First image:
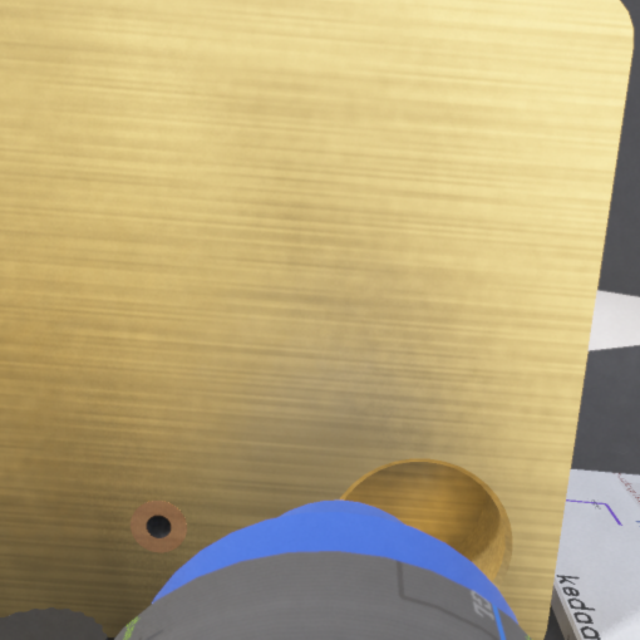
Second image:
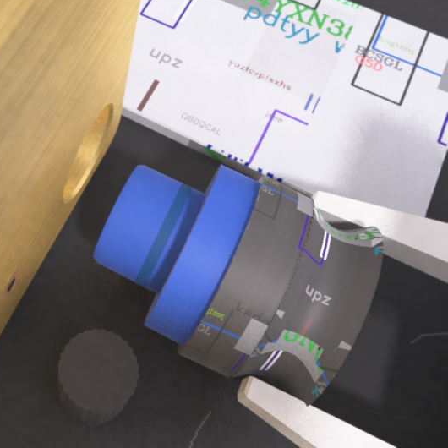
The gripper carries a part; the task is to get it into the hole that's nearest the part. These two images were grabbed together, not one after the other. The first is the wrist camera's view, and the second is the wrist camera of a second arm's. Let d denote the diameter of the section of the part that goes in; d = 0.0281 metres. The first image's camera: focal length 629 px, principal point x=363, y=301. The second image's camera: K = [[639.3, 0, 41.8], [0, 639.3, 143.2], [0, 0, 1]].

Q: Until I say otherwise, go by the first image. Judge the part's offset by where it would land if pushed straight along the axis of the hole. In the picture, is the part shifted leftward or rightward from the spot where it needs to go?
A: It's shifted leftward.
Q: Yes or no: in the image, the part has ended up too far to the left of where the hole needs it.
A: Yes
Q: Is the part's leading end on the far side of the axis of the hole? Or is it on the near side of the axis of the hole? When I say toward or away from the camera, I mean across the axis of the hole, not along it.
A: near side
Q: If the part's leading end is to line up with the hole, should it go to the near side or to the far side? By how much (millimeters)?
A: far side, 3 mm
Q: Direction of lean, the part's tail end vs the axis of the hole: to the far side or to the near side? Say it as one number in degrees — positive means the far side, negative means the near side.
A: +1
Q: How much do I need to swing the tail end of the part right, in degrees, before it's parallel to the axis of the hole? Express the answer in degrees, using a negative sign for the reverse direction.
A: 0
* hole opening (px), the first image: x=418, y=546
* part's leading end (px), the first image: x=337, y=587
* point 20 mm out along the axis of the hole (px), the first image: x=430, y=631
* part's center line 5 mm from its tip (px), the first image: x=336, y=611
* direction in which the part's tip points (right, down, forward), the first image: [0.00, -0.20, 0.98]
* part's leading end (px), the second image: x=116, y=211
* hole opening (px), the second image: x=89, y=153
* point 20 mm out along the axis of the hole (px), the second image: x=155, y=184
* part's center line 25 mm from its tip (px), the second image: x=205, y=255
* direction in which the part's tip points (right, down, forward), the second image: [-0.88, -0.42, 0.23]
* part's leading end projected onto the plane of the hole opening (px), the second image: x=67, y=187
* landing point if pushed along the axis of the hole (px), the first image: x=341, y=531
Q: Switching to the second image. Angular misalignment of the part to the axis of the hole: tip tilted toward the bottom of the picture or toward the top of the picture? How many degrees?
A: 0 degrees
